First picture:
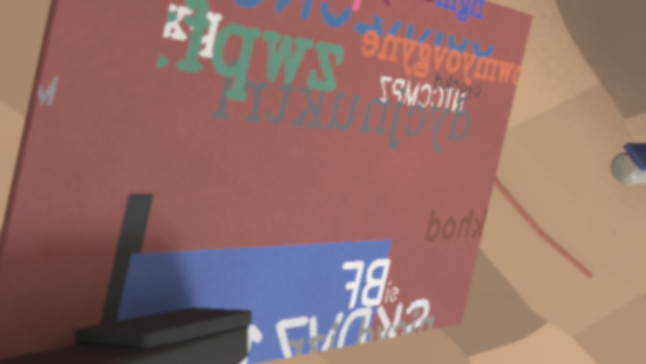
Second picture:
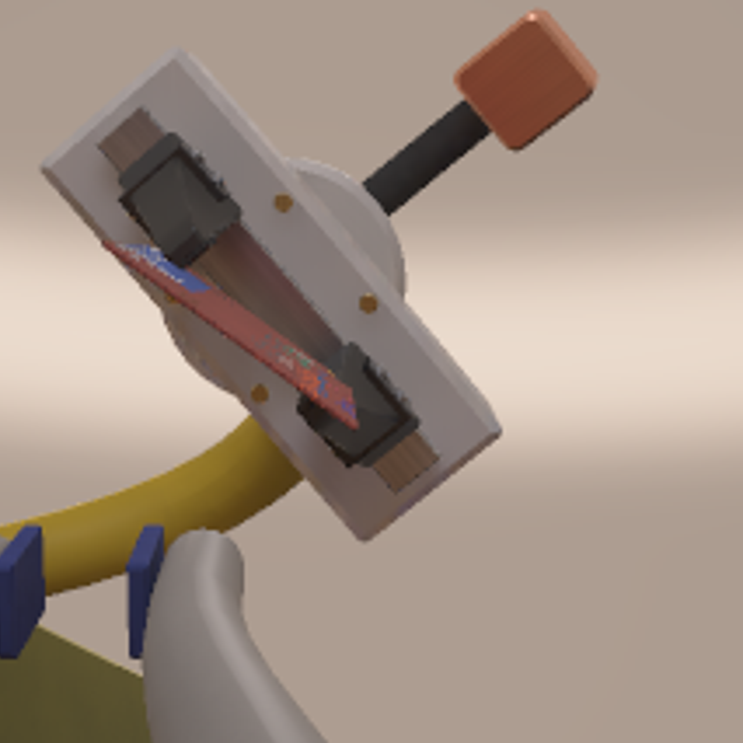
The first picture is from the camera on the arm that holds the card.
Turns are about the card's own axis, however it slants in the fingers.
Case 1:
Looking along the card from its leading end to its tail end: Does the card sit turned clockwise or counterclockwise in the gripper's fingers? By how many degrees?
counterclockwise, 13.4°

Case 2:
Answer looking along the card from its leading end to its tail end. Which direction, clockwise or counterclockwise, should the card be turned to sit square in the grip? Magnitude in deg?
clockwise, 13.4°

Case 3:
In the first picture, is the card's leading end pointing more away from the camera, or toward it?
away
